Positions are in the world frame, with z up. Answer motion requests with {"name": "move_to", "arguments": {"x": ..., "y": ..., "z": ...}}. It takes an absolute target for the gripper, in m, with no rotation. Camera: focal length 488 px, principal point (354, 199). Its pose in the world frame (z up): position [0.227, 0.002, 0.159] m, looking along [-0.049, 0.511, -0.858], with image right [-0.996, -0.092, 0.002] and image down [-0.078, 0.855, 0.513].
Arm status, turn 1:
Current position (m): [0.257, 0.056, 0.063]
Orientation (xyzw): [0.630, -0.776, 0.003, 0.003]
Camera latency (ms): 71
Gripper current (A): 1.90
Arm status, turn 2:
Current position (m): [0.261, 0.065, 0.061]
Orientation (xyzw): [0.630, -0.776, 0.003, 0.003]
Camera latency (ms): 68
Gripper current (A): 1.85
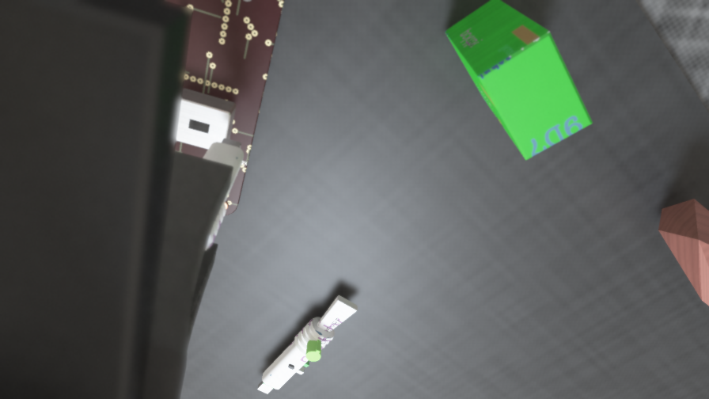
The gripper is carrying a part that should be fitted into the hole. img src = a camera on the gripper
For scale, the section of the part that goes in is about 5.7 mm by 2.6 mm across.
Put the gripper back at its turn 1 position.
{"name": "move_to", "arguments": {"x": 0.257, "y": 0.056, "z": 0.063}}
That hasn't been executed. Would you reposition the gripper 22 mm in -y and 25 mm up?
{"name": "move_to", "arguments": {"x": 0.261, "y": 0.043, "z": 0.086}}
